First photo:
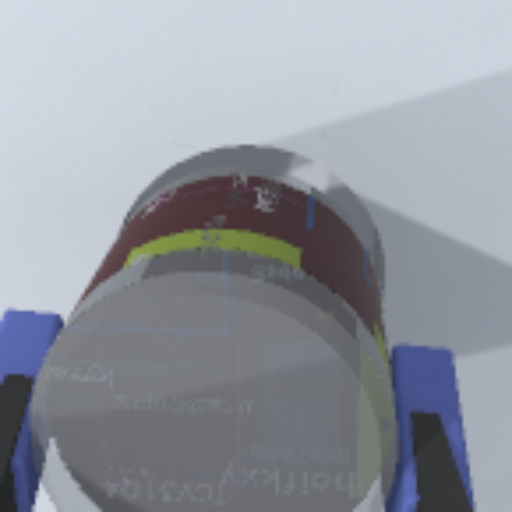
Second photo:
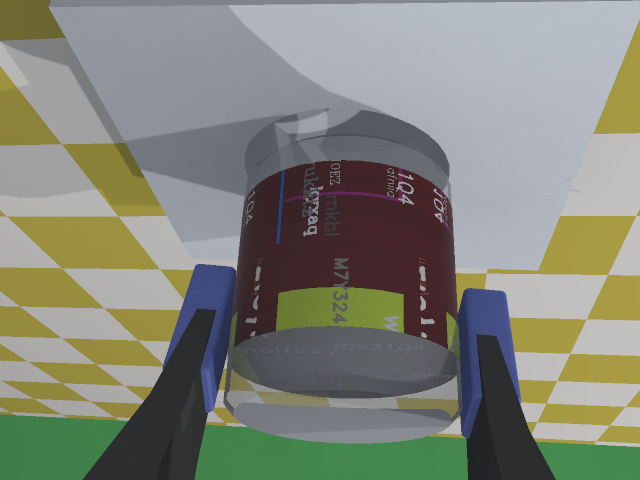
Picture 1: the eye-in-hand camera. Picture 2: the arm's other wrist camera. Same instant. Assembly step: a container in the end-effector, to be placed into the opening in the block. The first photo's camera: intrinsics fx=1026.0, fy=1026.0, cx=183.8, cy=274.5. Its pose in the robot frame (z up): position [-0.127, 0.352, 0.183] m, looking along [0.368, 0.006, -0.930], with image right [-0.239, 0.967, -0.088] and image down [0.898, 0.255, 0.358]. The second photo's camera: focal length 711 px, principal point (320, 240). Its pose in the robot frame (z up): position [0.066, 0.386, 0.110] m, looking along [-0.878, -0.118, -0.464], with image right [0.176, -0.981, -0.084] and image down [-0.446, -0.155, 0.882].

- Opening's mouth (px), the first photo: (247, 278)
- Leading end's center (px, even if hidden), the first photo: (241, 294)
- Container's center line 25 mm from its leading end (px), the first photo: (227, 360)
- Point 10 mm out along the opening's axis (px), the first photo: (245, 301)
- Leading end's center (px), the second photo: (347, 188)
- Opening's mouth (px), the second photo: (345, 172)
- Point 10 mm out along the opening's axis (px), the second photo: (342, 211)
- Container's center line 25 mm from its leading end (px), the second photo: (345, 293)
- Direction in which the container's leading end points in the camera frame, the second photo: [0.04, -0.88, 0.46]
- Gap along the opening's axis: 4.8 mm
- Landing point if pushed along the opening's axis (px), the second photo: (349, 170)
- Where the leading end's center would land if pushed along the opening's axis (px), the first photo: (242, 284)

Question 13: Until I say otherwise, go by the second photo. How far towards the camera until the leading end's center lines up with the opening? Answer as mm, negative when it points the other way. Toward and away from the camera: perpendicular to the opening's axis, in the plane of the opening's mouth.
-1.1

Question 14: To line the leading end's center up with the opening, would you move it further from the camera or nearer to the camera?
Further

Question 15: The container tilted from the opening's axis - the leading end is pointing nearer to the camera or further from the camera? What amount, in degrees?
0 degrees

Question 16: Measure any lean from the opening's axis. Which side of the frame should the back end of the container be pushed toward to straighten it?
Left

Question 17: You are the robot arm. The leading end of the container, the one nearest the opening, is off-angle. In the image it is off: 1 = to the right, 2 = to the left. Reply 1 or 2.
2

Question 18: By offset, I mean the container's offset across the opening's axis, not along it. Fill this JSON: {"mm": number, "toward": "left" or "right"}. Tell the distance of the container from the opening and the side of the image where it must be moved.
{"mm": 0.7, "toward": "left"}

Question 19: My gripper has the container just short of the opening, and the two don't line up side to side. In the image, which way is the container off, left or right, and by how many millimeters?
Right, 0.7 mm
